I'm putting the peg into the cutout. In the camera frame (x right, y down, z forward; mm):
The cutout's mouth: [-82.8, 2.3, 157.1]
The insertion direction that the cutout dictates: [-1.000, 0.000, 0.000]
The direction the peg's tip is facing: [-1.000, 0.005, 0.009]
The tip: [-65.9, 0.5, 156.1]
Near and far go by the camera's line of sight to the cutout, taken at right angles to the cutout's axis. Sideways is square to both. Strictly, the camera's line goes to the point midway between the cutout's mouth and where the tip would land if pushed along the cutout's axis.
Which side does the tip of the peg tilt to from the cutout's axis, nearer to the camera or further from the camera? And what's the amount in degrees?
further, 1°

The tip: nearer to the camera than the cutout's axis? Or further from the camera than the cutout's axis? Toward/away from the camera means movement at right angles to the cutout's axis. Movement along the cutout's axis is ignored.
nearer

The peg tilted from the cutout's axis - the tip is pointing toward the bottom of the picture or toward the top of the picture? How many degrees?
0°

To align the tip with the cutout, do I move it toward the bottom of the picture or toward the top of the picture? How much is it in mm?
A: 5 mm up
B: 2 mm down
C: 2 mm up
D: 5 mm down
B
